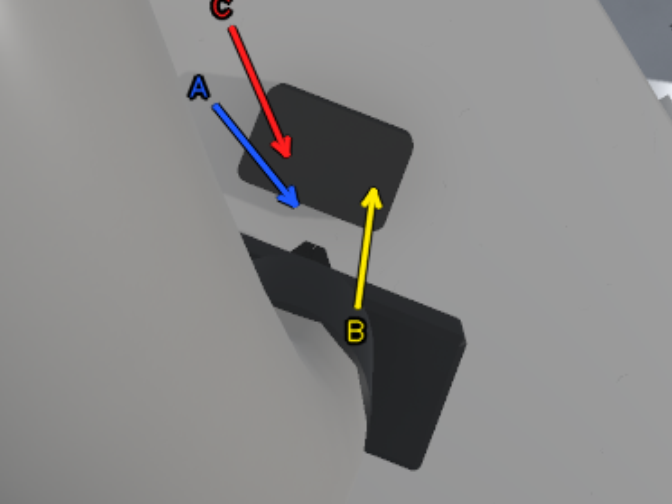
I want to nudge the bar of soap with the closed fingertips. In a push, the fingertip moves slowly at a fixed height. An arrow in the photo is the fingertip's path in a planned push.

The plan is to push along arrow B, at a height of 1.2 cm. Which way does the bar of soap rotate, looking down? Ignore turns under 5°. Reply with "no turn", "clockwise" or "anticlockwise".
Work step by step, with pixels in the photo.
The push goes from [357, 306] to [373, 190].
In the photo, it goes mostly up.
The center of mass is at [327, 155].
The push's line passes right of the center of mass.
Pushing up, right of the center of mass, turns it counterclockwise.
Answer: anticlockwise
